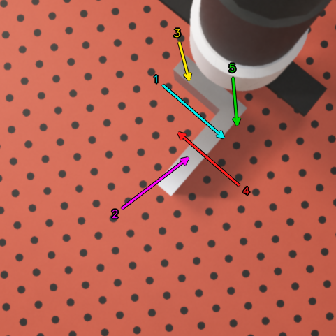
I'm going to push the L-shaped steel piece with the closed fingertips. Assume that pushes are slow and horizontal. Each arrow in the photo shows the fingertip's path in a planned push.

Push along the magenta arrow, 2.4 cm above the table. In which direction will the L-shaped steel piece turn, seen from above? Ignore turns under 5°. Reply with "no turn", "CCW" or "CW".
CCW

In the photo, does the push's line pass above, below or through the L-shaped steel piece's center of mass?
Below it

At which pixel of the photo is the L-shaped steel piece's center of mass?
(201, 126)

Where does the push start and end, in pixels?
From (122, 208) to (187, 158)
